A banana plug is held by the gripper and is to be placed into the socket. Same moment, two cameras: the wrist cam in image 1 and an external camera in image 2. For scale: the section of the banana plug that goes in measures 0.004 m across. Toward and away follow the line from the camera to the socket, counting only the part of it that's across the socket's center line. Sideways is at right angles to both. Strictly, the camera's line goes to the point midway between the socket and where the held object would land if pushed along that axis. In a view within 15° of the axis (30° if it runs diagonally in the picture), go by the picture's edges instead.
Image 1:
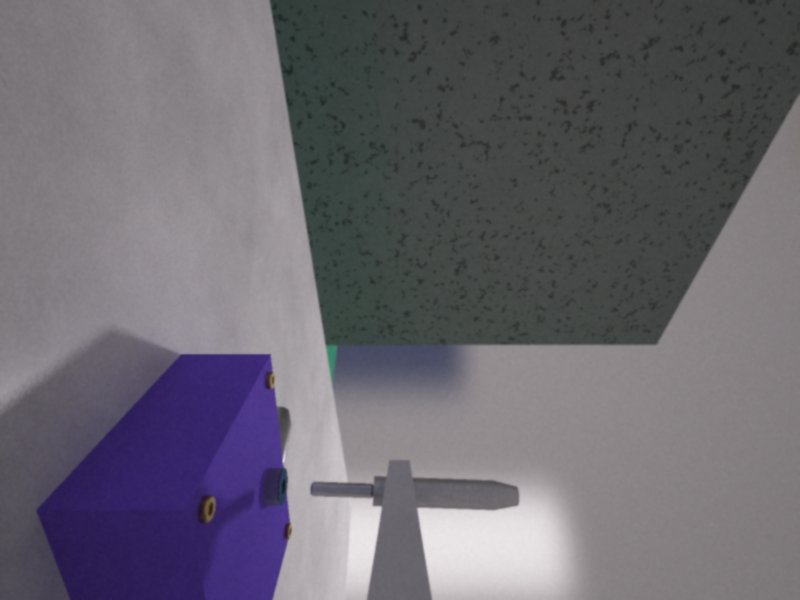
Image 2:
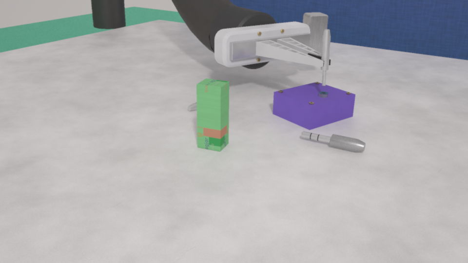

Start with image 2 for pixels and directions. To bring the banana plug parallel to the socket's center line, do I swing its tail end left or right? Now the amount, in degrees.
2° right
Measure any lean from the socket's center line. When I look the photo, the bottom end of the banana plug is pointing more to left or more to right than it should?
right
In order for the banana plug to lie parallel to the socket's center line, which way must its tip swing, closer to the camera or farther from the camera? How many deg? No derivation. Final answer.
2° closer
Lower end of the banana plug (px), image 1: (311, 488)
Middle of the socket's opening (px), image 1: (283, 486)
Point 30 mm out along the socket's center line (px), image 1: (387, 486)
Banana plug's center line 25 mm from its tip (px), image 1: (397, 491)
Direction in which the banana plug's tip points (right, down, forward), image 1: [-1.00, -0.04, -0.01]
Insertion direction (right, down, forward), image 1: [-1.00, 0.00, 0.00]
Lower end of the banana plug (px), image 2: (323, 85)
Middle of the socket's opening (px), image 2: (323, 92)
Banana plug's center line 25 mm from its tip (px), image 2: (325, 62)
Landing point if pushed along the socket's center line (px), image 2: (323, 92)
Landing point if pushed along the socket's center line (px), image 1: (283, 488)
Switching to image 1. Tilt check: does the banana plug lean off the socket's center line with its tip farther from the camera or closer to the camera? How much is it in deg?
1° closer
